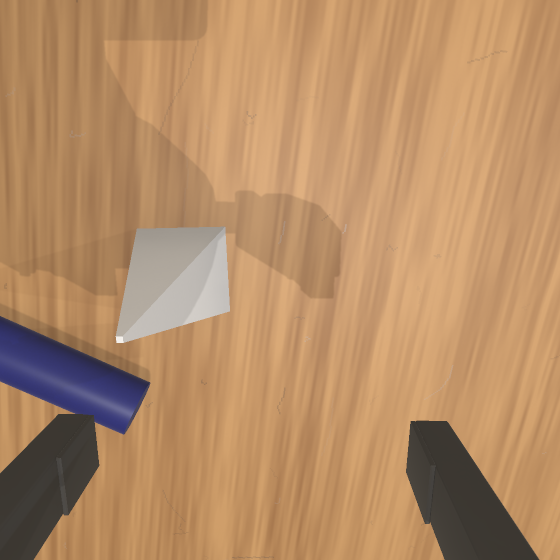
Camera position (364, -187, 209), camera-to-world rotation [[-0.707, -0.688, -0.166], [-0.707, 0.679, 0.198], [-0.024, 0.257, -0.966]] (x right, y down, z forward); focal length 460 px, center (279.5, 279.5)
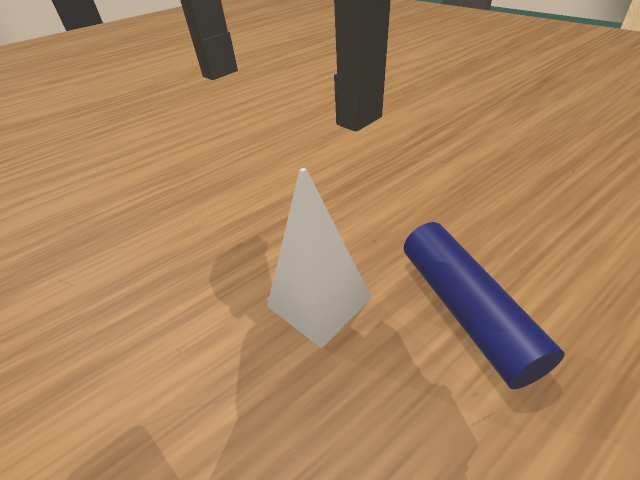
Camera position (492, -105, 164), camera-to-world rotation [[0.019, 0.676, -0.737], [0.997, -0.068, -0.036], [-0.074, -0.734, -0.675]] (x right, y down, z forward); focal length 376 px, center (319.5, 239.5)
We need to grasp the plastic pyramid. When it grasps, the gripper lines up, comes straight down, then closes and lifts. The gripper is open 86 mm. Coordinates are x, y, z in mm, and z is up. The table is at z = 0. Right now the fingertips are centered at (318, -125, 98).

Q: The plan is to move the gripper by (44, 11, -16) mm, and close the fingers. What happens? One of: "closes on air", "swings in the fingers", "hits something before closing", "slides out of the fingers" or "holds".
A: holds

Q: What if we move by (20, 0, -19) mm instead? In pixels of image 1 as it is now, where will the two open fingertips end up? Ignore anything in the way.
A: (73, 364) and (350, 369)

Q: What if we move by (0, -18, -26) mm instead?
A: (164, 358) and (430, 363)

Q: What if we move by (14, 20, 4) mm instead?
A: (4, 460) and (319, 467)

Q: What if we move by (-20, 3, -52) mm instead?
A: (185, 398) and (404, 402)
